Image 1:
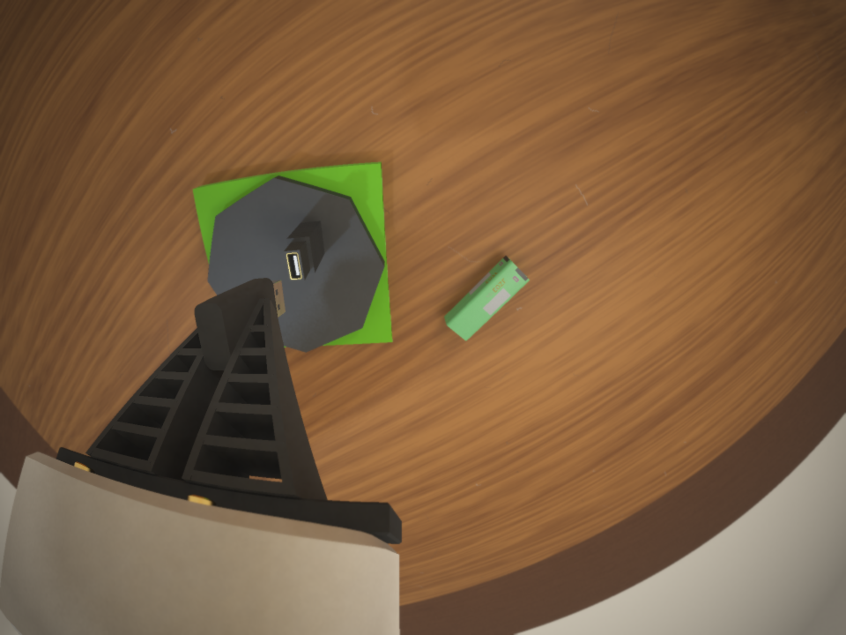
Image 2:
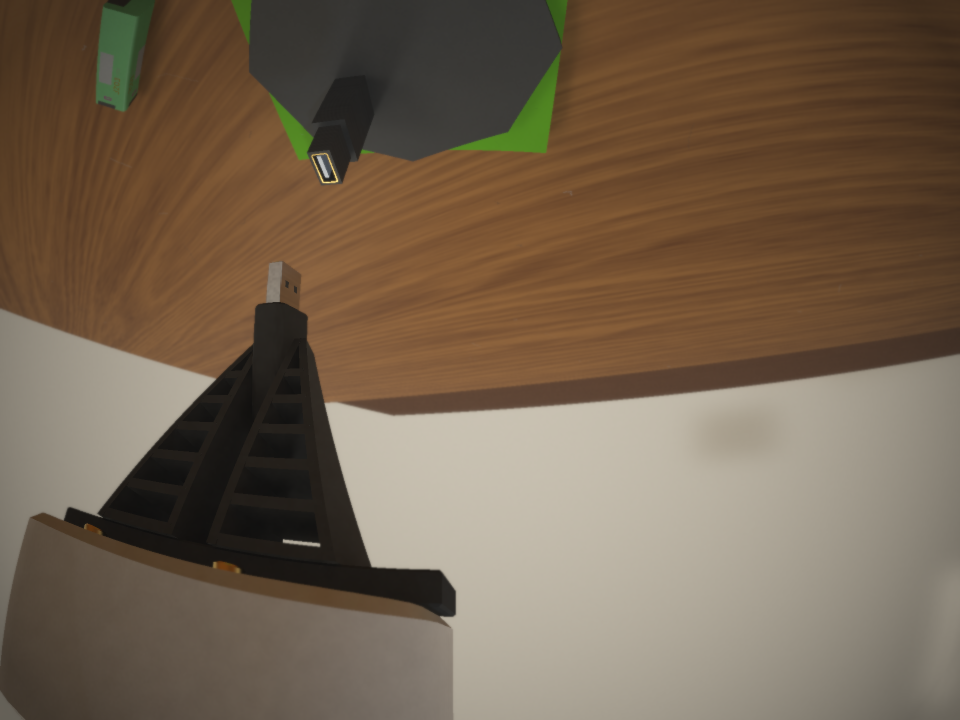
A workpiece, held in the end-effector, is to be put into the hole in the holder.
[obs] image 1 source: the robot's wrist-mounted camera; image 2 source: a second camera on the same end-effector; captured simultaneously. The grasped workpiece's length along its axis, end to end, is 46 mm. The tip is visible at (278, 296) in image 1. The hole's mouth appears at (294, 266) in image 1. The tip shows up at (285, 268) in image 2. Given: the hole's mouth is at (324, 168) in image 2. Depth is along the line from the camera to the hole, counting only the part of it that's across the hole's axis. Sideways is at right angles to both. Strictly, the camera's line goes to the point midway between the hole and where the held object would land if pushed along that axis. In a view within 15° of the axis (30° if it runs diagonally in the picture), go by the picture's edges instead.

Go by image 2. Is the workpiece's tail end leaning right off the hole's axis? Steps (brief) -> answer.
Tip at (285, 268)
20 mm back along its center line: (281, 339)
If it were straight, that would be at (268, 334)
The difference has a component of 14.0 px right
At about 3.65 px/mm, that's 14.0 / 3.65 = 3.8 mm
Its tail end leans asin(3.8 / 20) = 11° that way, so its tip points left
=> yes
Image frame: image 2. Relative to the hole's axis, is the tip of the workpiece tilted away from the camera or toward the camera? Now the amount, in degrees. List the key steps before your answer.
If it were straight, the workpiece would be seen about 61° from end-on
It's seen about 71° from end-on
Its tail end leans 71 - 61 = 10° away from the camera, so its tip points toward the camera
=> 10 deg toward
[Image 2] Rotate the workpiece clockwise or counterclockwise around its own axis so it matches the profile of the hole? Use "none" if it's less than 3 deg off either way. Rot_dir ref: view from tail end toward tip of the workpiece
none
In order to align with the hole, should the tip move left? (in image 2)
no
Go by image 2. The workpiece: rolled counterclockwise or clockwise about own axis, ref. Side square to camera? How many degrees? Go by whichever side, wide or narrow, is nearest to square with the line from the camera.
29 deg counterclockwise
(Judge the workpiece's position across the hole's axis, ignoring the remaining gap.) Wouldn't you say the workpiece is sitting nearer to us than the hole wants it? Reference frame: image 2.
No
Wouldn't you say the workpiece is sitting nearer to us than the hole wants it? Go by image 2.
No
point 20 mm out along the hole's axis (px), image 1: (282, 284)
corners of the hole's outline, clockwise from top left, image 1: (287, 254), (297, 253), (301, 278), (291, 278)
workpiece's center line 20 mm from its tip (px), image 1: (254, 311)
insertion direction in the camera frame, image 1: [-0.07, -0.50, 0.86]
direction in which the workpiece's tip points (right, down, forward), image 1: [0.01, -0.28, 0.96]
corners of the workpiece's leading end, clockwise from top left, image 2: (268, 262), (283, 260), (301, 274), (288, 275)
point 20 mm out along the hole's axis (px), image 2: (307, 215)
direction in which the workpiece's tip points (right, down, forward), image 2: [-0.04, -0.99, 0.11]
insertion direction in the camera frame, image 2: [0.04, -0.94, 0.35]
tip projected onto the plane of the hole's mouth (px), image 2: (317, 175)
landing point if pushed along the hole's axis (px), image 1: (300, 260)
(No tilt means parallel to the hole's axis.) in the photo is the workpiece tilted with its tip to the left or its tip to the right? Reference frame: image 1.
right
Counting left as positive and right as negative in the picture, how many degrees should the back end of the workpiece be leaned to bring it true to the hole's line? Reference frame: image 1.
-4°
